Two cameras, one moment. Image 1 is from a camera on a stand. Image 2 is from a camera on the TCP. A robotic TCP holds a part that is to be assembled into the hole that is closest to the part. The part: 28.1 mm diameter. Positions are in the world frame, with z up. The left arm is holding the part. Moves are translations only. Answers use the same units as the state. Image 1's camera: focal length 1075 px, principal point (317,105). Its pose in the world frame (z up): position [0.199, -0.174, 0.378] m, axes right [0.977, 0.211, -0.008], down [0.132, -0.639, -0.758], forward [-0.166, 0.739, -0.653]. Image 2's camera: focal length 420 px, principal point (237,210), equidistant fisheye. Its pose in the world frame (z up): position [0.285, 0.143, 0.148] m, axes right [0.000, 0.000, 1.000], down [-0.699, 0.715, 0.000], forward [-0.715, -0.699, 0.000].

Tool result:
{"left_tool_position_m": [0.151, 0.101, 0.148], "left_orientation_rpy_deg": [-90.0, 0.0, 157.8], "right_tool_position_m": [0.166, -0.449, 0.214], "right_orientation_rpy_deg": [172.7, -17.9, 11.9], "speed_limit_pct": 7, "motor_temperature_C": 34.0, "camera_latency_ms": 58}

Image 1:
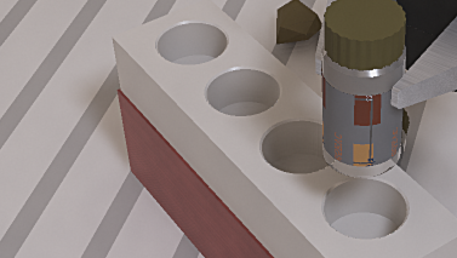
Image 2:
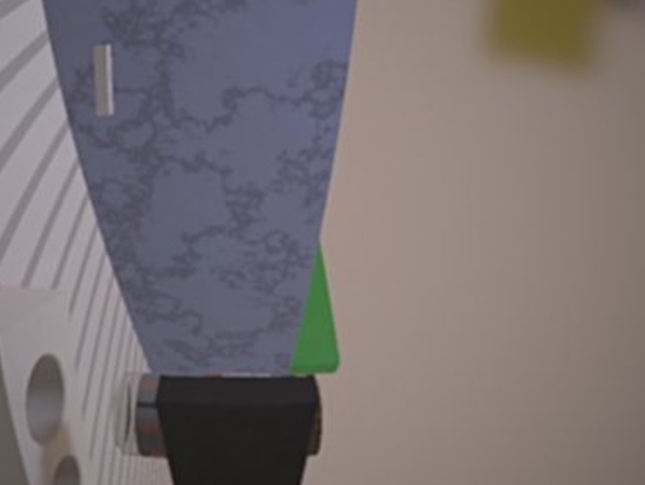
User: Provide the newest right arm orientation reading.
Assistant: [172.7, -17.9, 11.9]
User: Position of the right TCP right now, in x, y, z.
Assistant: [0.166, -0.449, 0.214]
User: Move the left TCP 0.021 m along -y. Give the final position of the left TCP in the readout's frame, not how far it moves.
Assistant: [0.151, 0.080, 0.148]
